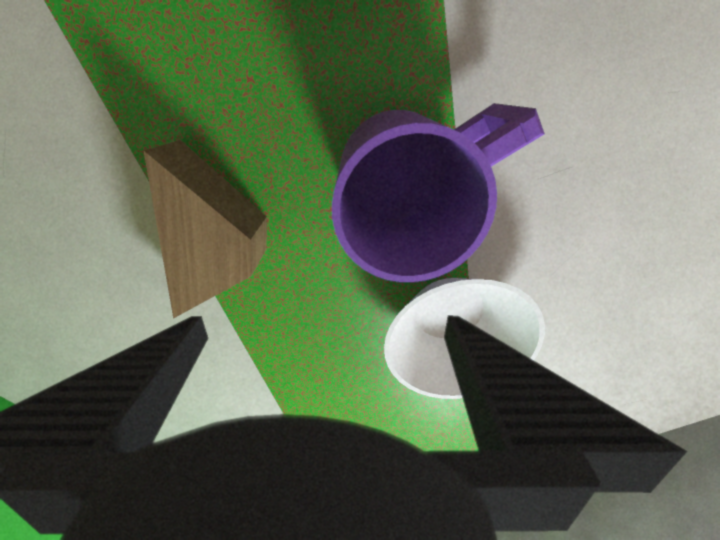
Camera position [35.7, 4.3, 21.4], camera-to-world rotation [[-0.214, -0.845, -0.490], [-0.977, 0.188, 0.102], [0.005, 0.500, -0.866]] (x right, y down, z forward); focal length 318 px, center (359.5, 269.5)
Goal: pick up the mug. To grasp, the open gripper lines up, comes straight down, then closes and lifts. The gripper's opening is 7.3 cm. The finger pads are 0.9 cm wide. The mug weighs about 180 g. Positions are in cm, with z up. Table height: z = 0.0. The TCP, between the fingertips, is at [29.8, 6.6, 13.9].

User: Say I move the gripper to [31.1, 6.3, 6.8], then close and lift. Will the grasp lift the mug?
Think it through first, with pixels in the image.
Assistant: Open fingertips: [261, 206] and [414, 205]
Their height above the table: 6.8 cm
Way in: clear.
The fingers overlap it by 1.4 cm from their tips.
Width at the pads: 0.3 cm
Once gripped, the pads press on it head-on.
Weight: about 180 g
Center of mass: [410, 178], 3.9 cm horizontally from the middle of where it's gripped
The pads can hold that.
Answer: Yes.

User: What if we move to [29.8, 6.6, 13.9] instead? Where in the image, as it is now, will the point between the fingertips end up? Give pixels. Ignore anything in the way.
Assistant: [325, 325]

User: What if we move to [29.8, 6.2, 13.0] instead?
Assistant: [341, 305]

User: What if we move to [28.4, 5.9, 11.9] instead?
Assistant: [357, 315]

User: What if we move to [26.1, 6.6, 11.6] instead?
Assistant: [353, 356]

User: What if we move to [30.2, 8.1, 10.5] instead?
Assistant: [295, 269]

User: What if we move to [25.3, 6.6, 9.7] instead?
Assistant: [357, 340]

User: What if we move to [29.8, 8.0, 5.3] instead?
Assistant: [315, 227]

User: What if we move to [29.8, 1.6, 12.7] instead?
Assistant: [480, 275]
